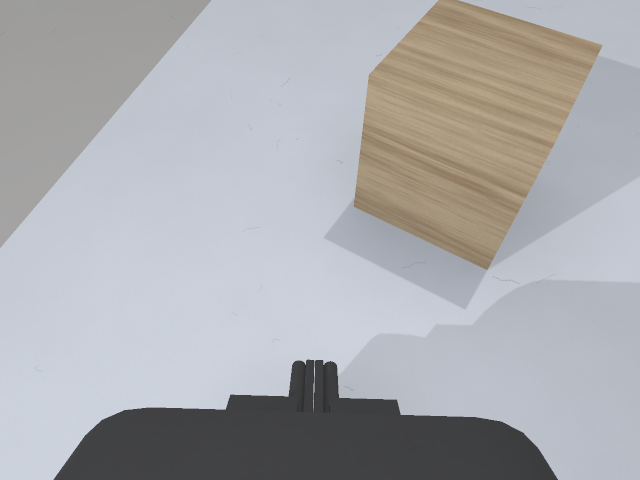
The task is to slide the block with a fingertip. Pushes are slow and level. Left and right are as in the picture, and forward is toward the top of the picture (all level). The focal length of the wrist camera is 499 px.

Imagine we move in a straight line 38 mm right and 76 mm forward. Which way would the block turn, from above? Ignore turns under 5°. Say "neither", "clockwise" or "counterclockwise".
clockwise
